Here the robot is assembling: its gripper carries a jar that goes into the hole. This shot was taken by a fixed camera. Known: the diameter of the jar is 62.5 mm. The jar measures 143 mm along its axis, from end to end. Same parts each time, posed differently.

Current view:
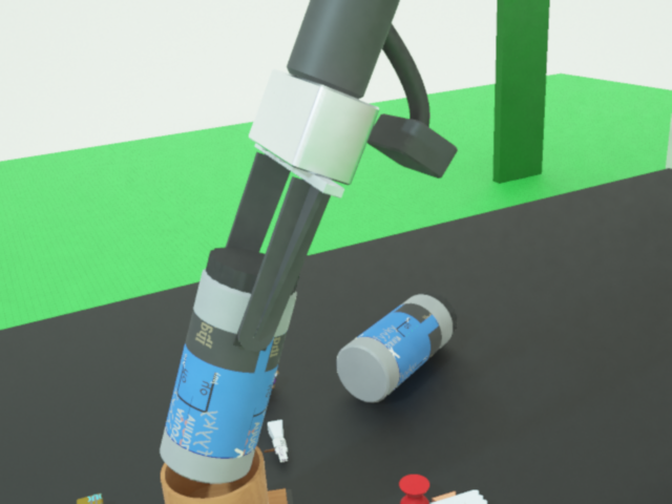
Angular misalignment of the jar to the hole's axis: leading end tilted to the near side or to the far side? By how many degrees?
near side, 4 degrees
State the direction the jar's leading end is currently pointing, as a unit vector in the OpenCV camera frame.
[-0.26, 0.94, 0.22]

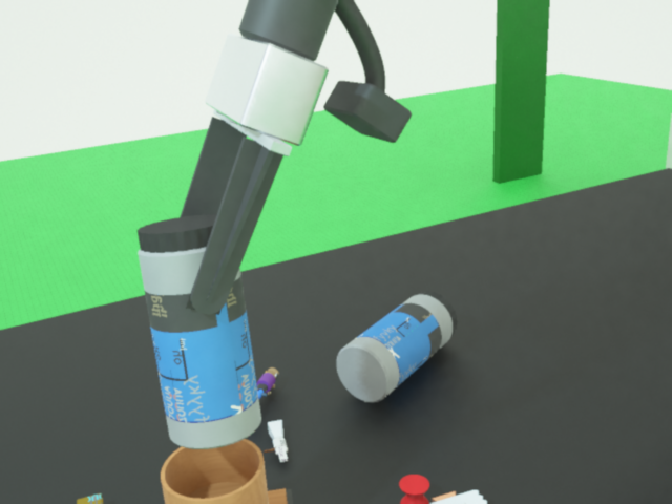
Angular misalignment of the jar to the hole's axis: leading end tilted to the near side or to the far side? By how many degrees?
near side, 10 degrees
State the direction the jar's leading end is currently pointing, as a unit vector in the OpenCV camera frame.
[0.11, 0.97, 0.22]

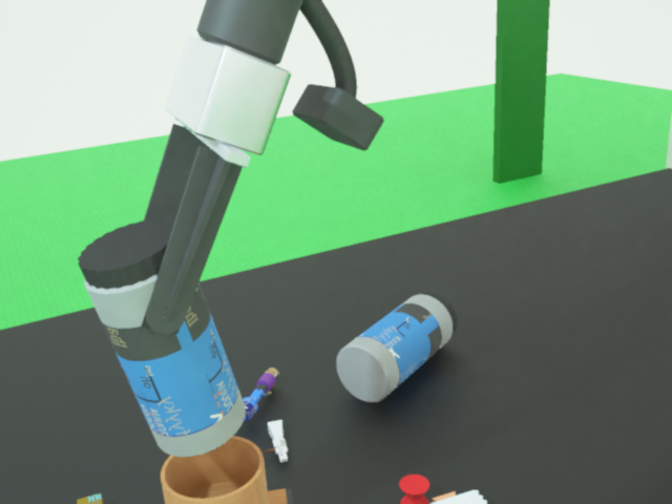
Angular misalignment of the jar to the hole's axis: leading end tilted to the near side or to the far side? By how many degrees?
far side, 4 degrees
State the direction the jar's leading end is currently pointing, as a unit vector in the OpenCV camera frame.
[0.22, 0.85, 0.47]

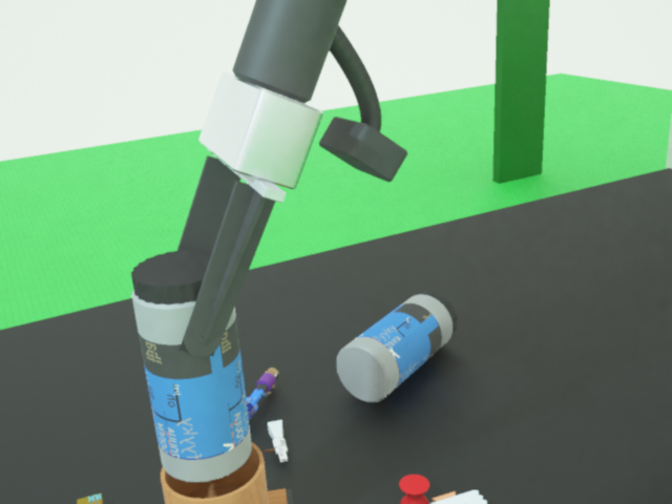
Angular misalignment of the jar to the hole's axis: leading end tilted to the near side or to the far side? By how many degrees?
0 degrees
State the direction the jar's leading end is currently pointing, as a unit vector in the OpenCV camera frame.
[0.06, 0.93, 0.37]

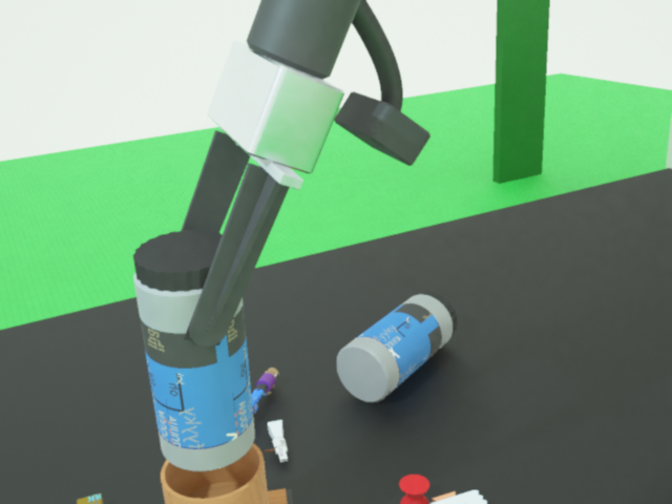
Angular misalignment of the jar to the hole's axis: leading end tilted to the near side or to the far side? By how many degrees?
far side, 4 degrees
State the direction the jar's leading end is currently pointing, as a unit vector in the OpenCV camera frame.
[0.02, 0.90, 0.44]
